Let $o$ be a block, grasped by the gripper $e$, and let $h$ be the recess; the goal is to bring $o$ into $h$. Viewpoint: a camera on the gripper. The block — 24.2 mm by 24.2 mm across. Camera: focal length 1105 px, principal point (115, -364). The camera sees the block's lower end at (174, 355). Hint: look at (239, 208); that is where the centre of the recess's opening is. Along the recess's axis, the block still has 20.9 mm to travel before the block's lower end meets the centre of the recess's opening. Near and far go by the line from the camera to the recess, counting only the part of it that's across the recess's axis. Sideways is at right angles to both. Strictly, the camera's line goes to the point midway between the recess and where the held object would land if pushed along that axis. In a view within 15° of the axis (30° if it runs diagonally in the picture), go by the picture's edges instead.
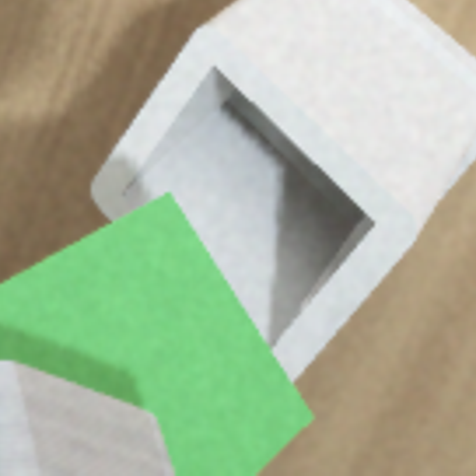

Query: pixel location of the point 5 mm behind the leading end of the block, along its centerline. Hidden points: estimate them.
(146, 377)

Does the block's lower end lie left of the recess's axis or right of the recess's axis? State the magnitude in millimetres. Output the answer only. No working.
Right, 5 mm

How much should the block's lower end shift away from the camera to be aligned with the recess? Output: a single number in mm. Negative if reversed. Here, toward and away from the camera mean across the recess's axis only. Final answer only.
-3

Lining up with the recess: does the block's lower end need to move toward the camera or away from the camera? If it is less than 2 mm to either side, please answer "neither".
Toward

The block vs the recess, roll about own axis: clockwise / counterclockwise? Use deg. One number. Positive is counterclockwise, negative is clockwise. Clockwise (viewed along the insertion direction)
-7

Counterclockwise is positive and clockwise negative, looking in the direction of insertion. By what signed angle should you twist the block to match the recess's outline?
+7°

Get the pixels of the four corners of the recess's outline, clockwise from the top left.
(213, 64), (376, 222), (266, 354), (120, 195)

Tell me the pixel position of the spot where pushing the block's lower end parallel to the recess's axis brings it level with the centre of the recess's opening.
(257, 254)

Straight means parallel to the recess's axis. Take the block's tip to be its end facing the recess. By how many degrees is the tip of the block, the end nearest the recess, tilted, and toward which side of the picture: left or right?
10° to the right

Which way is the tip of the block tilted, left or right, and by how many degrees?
Right, 10 degrees

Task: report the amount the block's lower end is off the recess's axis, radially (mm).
6 mm
